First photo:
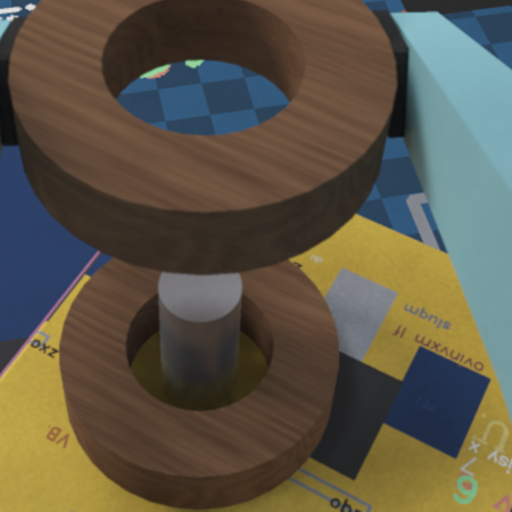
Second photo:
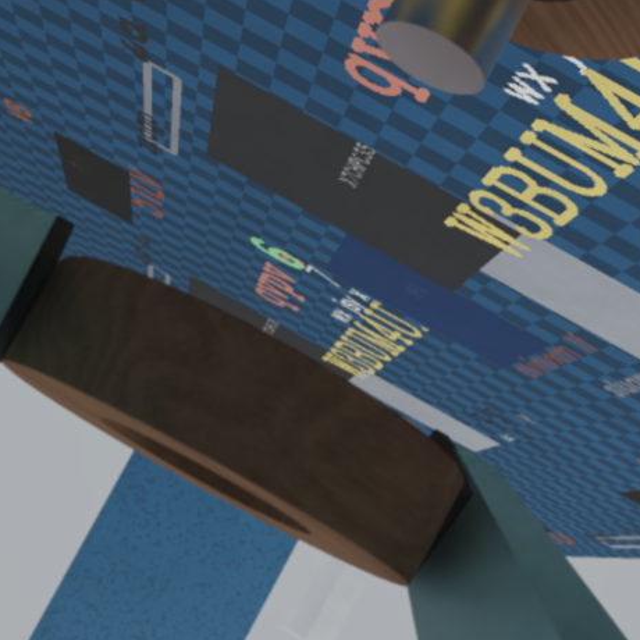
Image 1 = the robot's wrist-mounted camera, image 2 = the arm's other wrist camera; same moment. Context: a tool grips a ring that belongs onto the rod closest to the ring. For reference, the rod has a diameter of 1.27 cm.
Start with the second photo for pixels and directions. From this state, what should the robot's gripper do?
It's lined up and straight, so slide it straight on.
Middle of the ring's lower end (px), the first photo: [202, 126]
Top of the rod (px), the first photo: [200, 286]
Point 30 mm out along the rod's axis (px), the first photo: [201, 155]
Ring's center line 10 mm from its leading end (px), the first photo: [203, 69]
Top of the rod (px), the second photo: [429, 59]
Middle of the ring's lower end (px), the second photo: [261, 374]
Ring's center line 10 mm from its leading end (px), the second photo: [212, 462]
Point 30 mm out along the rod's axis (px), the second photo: [294, 305]
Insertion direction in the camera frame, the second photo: [0.47, -0.87, 0.11]
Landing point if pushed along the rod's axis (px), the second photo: [437, 52]
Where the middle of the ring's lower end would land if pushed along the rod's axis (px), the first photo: [201, 299]
